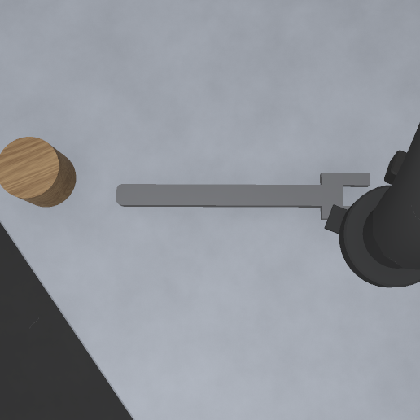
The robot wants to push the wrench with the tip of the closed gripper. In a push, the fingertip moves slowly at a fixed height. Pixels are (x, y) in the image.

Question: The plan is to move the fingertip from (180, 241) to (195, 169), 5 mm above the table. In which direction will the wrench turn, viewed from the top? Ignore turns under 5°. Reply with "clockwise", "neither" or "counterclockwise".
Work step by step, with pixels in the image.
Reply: In the image, it goes mostly up.
The center of mass is at (254, 195).
The push's line passes left of the center of mass.
Pushing up, left of the center of mass, turns it clockwise.
Answer: clockwise
